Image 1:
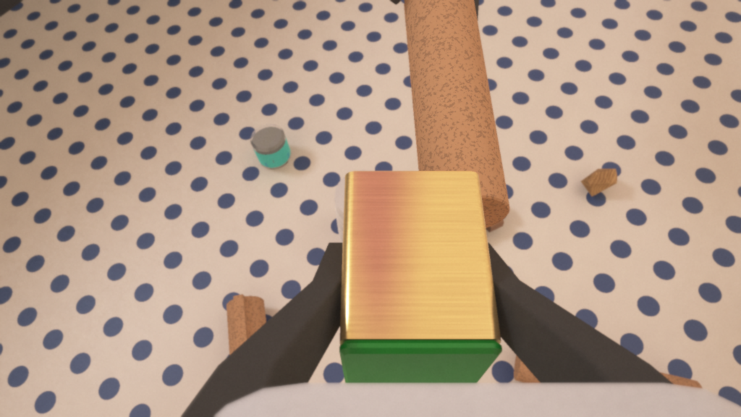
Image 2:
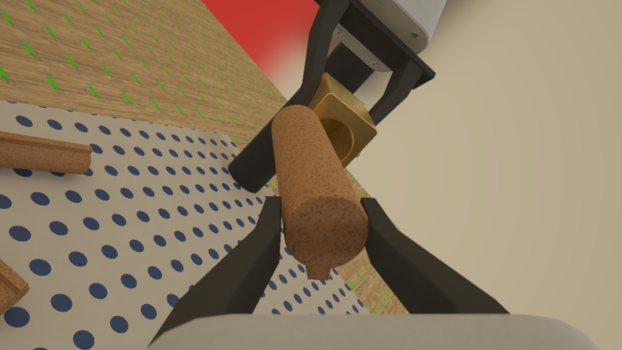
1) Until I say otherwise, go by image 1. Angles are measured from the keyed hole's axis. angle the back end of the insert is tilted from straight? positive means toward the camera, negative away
+5.7°
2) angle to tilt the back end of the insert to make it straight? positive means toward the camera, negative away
-5.7°
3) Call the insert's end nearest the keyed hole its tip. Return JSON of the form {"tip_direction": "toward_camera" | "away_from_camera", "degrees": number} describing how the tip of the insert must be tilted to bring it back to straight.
{"tip_direction": "toward_camera", "degrees": 5.7}
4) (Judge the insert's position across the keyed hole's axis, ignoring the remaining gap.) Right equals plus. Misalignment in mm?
17.7 mm
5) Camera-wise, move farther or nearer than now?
Nearer
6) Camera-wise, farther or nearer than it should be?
Farther
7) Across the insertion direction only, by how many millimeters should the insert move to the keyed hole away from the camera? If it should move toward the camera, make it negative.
-7.2 mm
